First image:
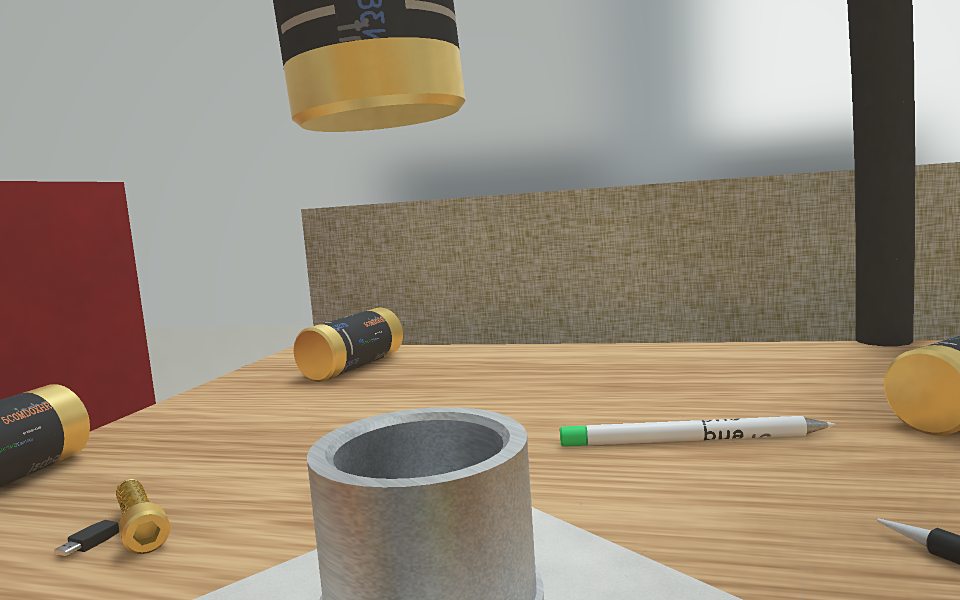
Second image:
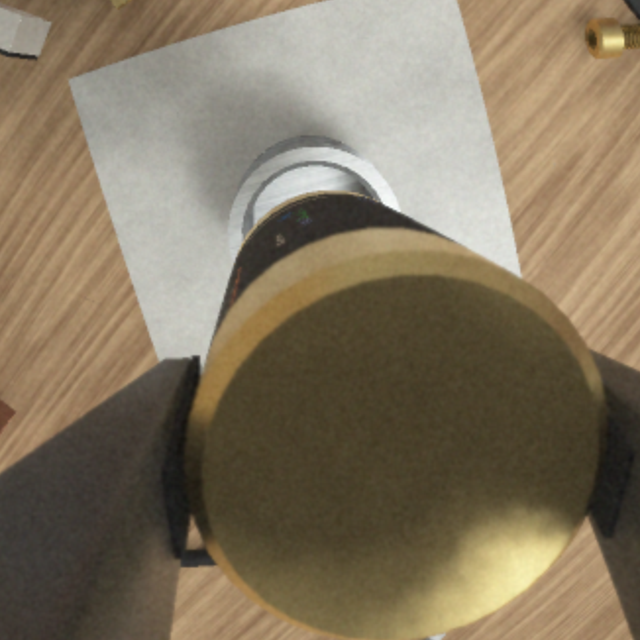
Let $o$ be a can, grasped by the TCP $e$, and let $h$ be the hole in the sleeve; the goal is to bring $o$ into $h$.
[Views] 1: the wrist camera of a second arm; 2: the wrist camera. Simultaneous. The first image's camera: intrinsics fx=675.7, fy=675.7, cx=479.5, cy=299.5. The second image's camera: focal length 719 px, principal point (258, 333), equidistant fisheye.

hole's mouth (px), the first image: (418, 441)
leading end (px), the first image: (381, 118)
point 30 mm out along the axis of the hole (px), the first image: (409, 337)
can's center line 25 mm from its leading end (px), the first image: (367, 20)
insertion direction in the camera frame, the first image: [0.07, 0.99, 0.15]
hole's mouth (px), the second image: (315, 234)
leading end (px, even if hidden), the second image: (329, 288)
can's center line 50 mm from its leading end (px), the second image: (355, 348)
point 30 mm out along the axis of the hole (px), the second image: (319, 250)
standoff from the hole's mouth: 89 mm
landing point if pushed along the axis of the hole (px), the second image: (316, 227)
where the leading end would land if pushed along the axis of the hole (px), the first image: (409, 442)
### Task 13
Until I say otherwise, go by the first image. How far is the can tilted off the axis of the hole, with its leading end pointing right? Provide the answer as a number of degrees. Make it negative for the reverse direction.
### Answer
3.0
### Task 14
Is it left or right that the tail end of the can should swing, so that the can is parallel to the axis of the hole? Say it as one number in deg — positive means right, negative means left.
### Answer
3.0
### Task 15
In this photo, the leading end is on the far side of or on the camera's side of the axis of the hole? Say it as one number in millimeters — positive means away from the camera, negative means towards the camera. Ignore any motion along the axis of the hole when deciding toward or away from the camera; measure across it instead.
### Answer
-1
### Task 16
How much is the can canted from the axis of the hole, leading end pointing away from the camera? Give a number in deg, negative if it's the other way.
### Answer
-0.9
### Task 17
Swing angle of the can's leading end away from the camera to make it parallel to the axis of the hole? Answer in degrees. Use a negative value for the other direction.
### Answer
0.9
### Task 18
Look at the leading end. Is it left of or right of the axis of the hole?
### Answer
left
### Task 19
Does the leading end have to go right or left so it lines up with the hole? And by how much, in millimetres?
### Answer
right, 2 mm
